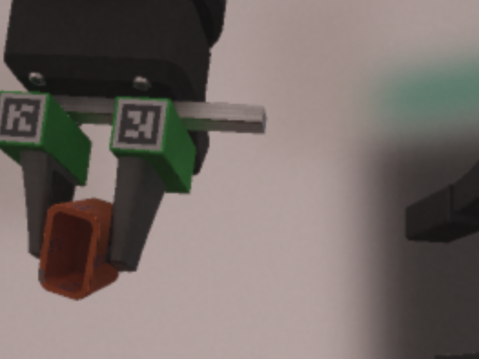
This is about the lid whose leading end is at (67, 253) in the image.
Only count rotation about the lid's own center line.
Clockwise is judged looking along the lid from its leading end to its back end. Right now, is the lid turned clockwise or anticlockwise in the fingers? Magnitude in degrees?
Clockwise, 12.6°
